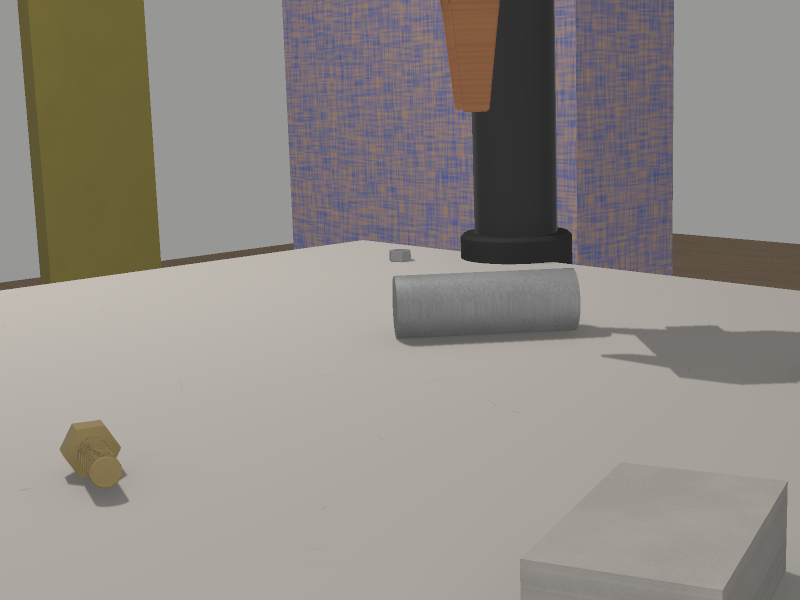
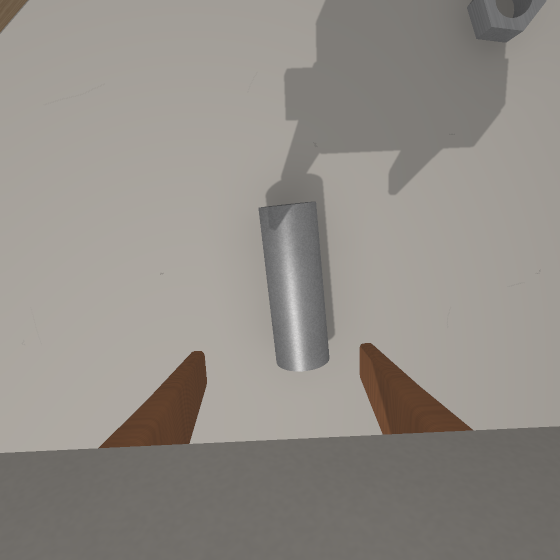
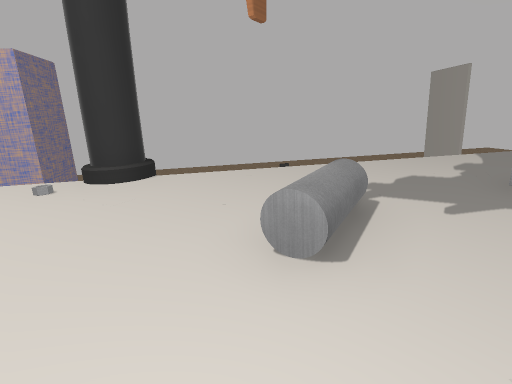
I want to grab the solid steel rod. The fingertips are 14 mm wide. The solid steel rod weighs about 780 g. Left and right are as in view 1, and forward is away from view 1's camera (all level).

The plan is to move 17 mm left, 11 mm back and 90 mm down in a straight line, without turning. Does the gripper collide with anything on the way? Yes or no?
No
